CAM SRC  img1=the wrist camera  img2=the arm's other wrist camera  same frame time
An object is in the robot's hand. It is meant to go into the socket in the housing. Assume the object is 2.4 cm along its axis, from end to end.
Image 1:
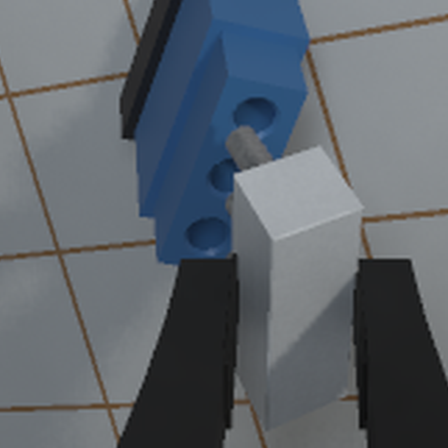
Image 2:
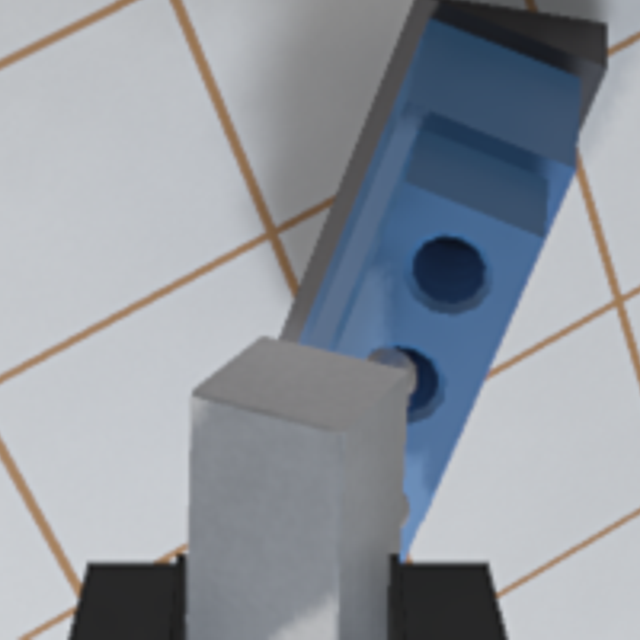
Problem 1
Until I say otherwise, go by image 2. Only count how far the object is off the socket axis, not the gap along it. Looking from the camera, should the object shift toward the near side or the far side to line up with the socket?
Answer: Near side
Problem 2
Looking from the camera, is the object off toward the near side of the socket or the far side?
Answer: Far side
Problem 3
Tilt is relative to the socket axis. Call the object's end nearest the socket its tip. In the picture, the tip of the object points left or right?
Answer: right
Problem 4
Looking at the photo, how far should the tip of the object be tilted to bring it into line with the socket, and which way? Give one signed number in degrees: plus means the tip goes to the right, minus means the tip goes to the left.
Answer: -18.1°
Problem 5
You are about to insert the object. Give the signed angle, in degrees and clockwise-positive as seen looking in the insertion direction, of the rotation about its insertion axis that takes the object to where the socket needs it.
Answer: +19.4°
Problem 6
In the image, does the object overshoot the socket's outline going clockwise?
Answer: No.
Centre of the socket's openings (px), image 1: [231, 179]
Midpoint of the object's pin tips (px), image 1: [239, 200]
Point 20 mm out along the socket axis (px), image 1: [245, 270]
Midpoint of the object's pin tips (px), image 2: [385, 504]
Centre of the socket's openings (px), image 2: [401, 383]
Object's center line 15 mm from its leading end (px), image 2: [309, 585]
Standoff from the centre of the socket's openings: 11 mm
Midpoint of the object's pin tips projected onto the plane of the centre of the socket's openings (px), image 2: [398, 435]
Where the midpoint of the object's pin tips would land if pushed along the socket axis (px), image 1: [231, 152]
